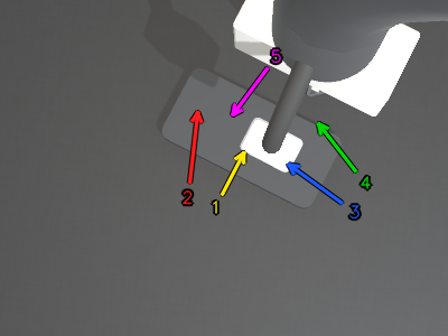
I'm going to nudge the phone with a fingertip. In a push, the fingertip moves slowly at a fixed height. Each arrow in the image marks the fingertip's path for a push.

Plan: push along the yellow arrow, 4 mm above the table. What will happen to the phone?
It slides along with almost no turn.
